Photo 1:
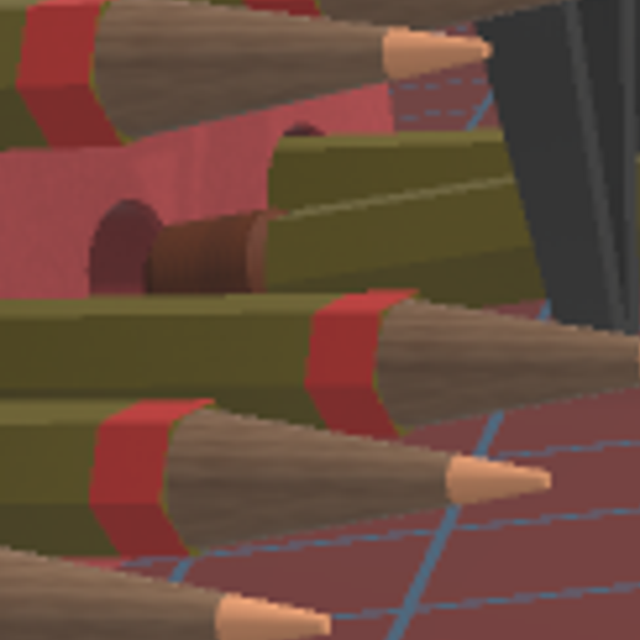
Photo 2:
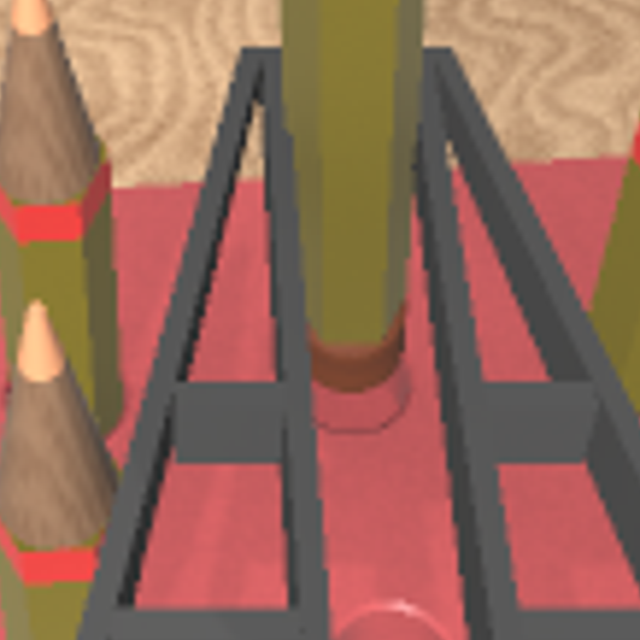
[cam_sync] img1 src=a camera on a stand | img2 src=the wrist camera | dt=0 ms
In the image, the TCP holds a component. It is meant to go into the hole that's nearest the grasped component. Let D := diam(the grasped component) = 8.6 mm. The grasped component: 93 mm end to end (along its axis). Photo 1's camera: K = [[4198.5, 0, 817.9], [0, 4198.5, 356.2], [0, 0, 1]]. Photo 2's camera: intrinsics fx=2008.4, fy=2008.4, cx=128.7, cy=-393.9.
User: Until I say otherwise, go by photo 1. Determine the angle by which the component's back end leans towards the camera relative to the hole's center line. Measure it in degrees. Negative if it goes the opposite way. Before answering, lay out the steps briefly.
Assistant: If it were straight, the component would be seen about 56° from end-on
It's seen about 59° from end-on
Its back end leans 59 - 56 = 3° farther from the camera, so its leading end points closer to the camera
Answer: -3

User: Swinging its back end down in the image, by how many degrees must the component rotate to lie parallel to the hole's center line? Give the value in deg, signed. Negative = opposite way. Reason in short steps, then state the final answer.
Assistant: Leading end at (171, 291)
20 mm back along its center line: (443, 249)
If it were straight, that would be at (440, 285)
The difference has a component of 35.9 px up in the image
At about 15.97 px/mm, that's 35.9 / 15.97 = 2.2 mm
Its back end leans asin(2.2 / 20) = 6° that way, so its leading end points down in the image
Answer: 6
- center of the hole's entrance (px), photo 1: (132, 275)
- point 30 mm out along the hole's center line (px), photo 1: (539, 267)
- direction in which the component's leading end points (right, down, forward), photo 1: [-0.91, 0.12, 0.39]
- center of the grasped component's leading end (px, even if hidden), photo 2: (348, 342)
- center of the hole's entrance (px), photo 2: (350, 373)
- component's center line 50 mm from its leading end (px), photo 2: (352, 12)
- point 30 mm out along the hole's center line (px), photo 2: (372, 160)
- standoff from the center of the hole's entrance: 2.8 mm
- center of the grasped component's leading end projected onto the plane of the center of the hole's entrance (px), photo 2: (346, 360)
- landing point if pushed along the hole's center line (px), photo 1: (135, 291)
